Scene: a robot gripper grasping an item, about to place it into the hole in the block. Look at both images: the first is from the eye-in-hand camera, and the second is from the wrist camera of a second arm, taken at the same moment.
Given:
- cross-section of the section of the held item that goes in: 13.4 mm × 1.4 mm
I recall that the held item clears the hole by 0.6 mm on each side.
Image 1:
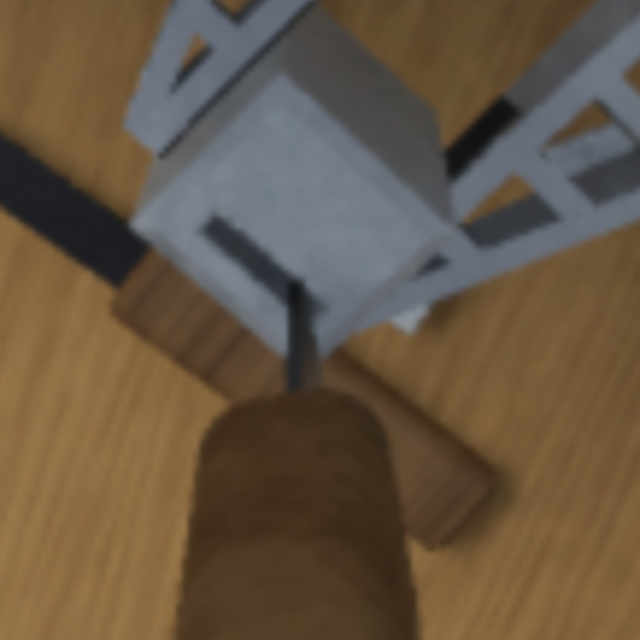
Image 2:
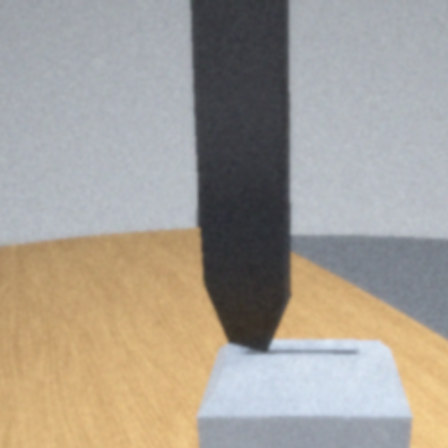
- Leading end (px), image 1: (309, 319)
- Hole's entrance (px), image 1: (262, 270)
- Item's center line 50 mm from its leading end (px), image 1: (308, 503)
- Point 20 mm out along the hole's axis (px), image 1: (254, 332)
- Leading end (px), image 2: (247, 347)
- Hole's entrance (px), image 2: (299, 349)
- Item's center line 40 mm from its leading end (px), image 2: (237, 36)
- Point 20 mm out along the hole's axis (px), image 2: (299, 197)
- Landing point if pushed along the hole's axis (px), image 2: (248, 348)
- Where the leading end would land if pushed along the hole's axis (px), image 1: (309, 318)

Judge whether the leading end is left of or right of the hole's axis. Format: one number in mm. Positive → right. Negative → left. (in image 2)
-7

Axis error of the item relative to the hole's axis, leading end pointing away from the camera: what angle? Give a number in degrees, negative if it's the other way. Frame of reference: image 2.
1.4

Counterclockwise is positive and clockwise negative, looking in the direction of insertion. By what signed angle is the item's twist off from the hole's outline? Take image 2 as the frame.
-35.8°
